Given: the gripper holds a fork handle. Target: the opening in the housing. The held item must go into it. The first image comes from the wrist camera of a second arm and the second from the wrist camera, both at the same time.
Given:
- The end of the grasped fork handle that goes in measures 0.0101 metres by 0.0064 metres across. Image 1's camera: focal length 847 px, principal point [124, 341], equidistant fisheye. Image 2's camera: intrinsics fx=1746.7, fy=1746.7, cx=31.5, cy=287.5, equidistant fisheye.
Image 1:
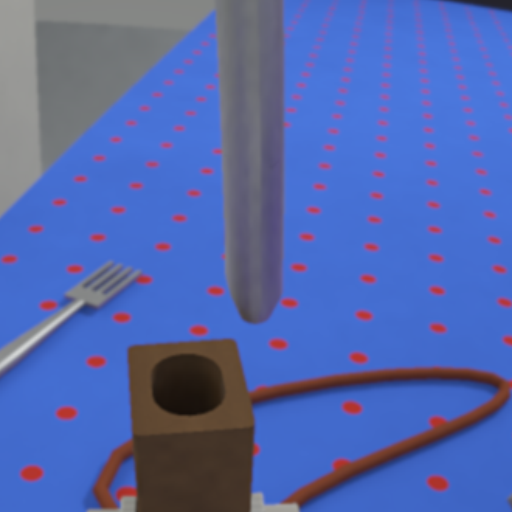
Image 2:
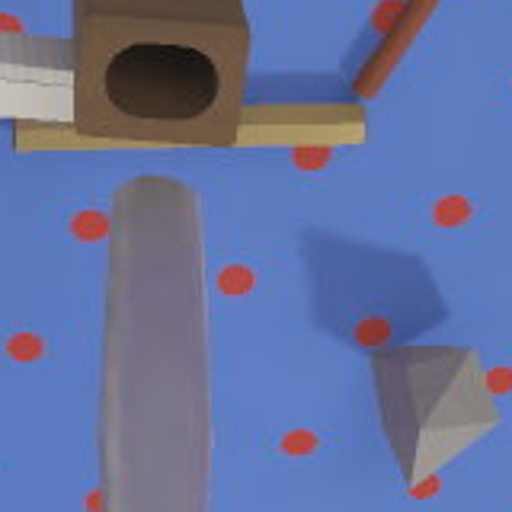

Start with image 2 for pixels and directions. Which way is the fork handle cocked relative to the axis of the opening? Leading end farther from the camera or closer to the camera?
farther
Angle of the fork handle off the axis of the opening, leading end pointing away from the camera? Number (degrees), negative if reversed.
2
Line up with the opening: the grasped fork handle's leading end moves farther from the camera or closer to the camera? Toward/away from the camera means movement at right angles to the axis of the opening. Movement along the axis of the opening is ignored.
closer
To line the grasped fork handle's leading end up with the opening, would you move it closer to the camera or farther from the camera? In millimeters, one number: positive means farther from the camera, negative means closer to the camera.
-8
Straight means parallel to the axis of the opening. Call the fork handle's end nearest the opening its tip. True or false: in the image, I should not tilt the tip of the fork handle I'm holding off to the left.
False
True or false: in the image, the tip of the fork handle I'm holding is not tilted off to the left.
True
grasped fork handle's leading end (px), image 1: [253, 309]
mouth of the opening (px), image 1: [187, 383]
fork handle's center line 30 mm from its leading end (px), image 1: [250, 79]
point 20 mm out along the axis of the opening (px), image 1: [183, 249]
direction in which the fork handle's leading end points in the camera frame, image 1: [0.09, 0.78, 0.62]
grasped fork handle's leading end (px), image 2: [156, 191]
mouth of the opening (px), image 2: [161, 82]
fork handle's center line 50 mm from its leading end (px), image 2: [155, 440]
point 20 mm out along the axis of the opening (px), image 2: [172, 159]
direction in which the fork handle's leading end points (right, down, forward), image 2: [0.06, -0.48, 0.87]
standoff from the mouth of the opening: 11 mm
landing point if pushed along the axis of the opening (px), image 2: [151, 147]
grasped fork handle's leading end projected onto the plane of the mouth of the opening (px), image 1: [251, 380]
